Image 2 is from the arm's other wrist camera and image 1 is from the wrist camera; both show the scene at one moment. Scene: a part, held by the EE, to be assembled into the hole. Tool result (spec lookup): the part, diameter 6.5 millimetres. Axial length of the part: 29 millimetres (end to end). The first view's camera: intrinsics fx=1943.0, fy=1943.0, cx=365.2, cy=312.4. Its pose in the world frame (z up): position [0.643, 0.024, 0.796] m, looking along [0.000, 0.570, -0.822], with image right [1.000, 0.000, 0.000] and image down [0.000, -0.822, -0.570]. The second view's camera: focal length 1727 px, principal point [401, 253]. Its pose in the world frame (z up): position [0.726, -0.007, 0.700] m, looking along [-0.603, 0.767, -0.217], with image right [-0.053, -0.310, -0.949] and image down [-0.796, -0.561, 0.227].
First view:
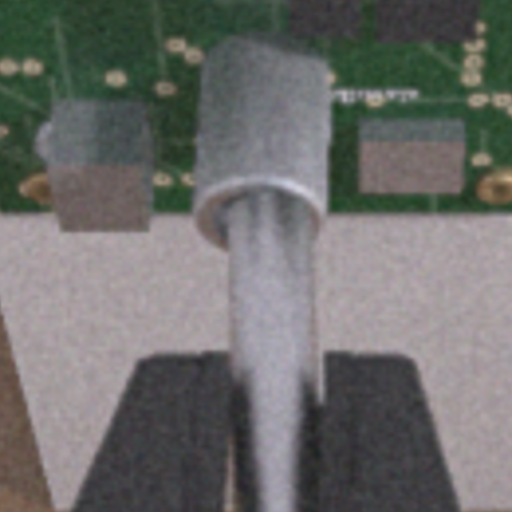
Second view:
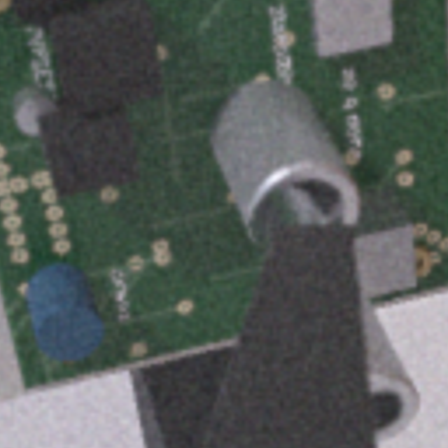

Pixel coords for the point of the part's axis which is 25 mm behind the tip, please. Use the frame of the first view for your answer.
[278, 497]
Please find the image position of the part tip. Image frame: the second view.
[284, 219]
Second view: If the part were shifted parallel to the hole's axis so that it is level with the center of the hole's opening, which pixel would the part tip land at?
[280, 211]
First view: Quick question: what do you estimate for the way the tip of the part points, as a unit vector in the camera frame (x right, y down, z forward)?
[-0.05, -0.82, 0.57]
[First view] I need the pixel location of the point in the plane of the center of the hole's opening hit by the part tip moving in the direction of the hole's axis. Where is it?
[270, 204]
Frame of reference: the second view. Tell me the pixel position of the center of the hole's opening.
[305, 214]
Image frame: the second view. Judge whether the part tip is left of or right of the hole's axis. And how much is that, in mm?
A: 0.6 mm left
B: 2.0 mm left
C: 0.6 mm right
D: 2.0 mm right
B
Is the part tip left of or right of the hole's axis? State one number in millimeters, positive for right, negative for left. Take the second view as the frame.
-2.0
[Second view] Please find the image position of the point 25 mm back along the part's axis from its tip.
[363, 380]
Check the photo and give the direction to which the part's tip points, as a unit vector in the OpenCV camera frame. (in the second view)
[-0.30, -0.52, 0.80]
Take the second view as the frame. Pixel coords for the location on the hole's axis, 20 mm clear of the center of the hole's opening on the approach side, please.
[370, 347]
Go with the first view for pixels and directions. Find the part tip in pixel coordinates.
[269, 217]
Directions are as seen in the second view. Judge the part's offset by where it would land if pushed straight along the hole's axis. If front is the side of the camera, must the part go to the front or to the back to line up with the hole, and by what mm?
To the back, 1.5 mm.
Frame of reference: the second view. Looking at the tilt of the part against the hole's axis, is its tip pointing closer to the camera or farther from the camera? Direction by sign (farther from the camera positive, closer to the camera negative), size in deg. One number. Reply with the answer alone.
3
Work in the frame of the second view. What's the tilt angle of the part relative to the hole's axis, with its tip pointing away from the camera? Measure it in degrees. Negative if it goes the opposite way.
3
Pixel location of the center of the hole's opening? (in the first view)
[259, 221]
